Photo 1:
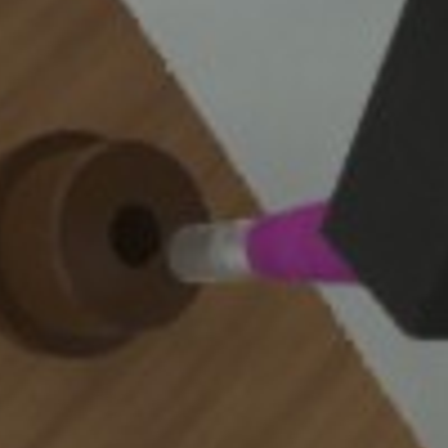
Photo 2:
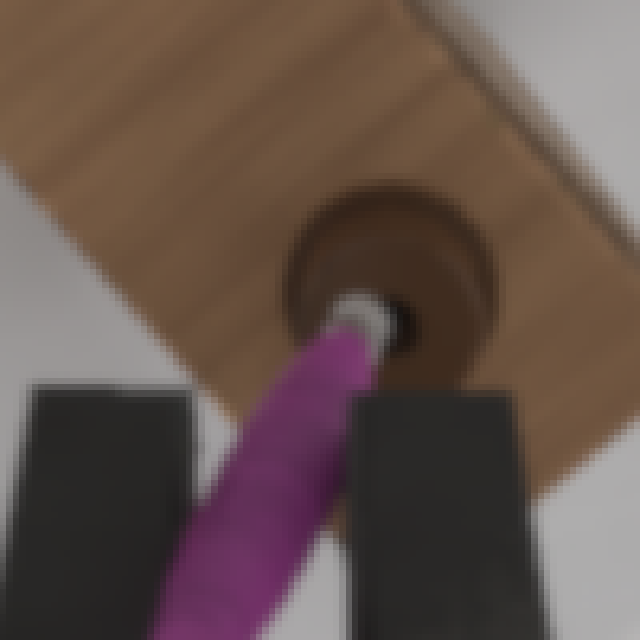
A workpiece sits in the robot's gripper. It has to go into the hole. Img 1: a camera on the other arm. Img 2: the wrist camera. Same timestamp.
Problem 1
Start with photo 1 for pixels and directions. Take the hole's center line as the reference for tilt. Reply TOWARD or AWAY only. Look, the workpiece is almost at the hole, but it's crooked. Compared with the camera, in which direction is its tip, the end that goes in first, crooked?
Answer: TOWARD

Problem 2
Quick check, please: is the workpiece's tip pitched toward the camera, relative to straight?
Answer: Yes

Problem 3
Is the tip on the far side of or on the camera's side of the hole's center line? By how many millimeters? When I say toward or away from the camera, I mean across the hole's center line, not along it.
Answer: Far side, 2.2 mm

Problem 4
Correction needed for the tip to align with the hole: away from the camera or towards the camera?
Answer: Towards

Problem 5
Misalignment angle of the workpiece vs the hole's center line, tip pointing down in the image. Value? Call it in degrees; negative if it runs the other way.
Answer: -1

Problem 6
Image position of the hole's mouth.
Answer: (136, 236)

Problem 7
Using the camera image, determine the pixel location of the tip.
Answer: (184, 255)

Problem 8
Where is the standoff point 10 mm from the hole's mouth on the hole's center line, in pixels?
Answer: (207, 225)

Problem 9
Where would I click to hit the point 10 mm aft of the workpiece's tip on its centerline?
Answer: (273, 246)

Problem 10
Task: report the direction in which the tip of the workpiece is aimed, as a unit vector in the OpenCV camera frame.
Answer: [-0.60, -0.03, 0.80]

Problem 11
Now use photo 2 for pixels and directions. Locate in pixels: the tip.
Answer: (362, 320)

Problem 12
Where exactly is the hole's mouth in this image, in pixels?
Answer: (390, 328)

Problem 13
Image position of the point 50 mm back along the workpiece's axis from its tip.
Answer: (221, 596)

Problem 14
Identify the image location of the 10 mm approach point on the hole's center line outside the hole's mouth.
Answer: (391, 368)

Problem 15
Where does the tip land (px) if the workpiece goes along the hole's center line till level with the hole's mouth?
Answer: (362, 308)

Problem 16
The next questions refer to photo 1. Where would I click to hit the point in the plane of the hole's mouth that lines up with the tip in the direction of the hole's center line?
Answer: (161, 258)
